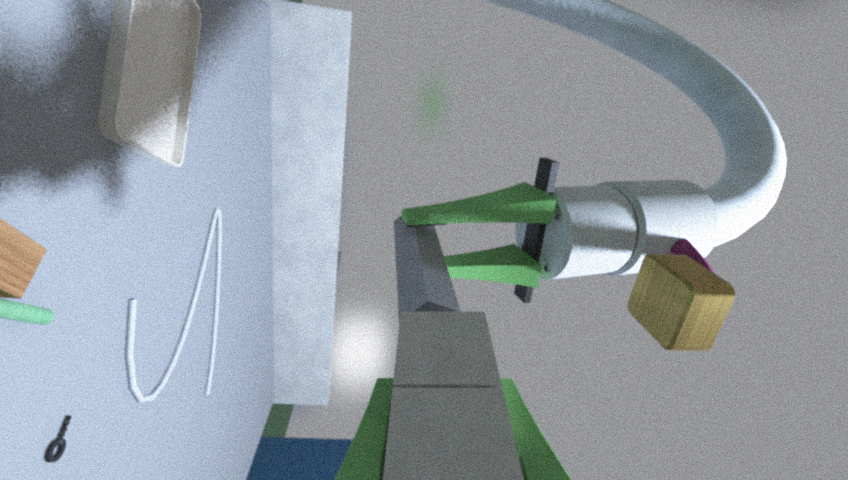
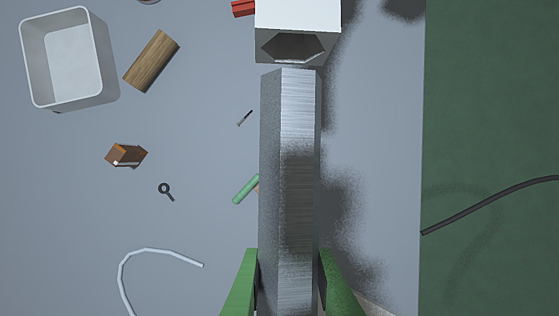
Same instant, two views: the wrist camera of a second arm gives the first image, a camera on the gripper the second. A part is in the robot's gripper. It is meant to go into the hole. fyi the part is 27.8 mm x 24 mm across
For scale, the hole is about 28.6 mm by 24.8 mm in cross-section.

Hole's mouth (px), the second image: (293, 49)
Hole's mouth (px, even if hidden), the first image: (441, 349)
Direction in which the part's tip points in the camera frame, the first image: [0.09, 0.40, -0.91]
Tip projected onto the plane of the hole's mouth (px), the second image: (291, 53)
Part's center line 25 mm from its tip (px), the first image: (425, 297)

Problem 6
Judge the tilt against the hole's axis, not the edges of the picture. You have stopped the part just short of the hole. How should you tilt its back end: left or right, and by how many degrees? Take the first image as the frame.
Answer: Right, 5.4°
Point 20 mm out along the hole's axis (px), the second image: (293, 94)
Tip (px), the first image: (431, 331)
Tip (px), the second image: (291, 77)

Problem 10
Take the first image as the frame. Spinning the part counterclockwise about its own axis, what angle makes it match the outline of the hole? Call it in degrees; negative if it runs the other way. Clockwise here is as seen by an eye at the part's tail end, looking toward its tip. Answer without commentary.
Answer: +6.0

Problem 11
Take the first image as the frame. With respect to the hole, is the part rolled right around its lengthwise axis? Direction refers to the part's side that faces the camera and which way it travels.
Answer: No

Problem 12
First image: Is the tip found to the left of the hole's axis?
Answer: Yes

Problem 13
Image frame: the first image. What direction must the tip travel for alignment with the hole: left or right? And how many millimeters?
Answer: 3.6 mm right
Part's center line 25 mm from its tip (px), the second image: (290, 134)
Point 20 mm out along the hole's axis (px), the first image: (440, 318)
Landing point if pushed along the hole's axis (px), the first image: (432, 350)

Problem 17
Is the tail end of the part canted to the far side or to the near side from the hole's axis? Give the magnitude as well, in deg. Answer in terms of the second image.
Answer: 5.3 deg to the far side
